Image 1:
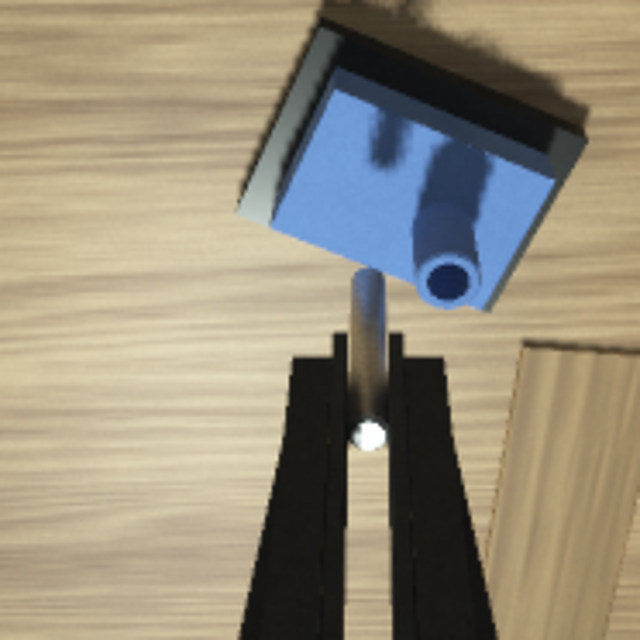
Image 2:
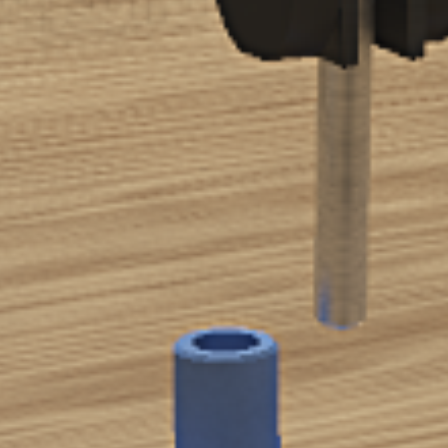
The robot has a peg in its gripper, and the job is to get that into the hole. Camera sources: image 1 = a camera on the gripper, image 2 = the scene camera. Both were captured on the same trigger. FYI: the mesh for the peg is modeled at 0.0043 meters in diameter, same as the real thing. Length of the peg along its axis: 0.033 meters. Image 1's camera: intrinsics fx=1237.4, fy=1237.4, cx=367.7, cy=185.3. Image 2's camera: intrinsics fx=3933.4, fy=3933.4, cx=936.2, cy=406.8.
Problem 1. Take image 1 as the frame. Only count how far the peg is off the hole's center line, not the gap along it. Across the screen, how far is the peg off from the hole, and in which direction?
10.0 mm to the left
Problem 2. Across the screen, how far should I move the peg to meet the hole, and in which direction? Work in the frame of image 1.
10.0 mm to the right
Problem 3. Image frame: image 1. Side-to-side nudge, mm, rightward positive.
10.0 mm
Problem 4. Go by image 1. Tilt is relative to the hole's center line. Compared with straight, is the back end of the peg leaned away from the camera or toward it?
Toward the camera
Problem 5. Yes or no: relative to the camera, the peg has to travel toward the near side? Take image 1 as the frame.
No
